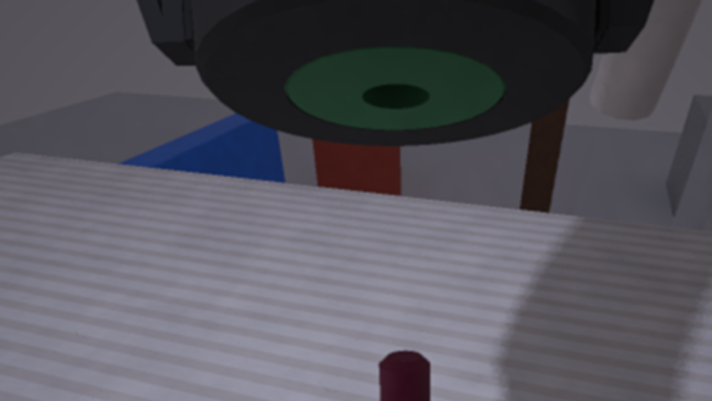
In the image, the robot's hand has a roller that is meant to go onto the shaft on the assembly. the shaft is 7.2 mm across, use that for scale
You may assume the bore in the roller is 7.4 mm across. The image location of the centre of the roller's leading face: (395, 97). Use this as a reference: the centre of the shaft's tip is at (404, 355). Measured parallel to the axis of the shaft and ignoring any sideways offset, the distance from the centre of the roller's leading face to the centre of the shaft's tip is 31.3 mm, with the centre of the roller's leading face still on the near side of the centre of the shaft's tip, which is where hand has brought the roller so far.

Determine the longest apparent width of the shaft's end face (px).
35
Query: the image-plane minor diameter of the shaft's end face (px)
11
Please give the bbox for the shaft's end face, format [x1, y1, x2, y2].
[386, 350, 421, 361]
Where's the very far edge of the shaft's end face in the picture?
(404, 350)
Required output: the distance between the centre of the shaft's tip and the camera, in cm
7.0 cm
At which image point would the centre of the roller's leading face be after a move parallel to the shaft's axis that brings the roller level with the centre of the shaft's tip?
(402, 365)
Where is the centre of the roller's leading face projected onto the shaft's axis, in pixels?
(398, 102)
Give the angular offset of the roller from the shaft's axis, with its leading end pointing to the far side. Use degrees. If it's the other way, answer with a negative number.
-11
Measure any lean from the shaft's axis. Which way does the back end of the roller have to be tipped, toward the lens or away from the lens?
Toward the lens
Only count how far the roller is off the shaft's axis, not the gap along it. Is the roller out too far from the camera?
No
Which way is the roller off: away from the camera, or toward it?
toward
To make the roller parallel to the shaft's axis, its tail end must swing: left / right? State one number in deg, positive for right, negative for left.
-1
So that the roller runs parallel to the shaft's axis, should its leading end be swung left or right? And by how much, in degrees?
1° right
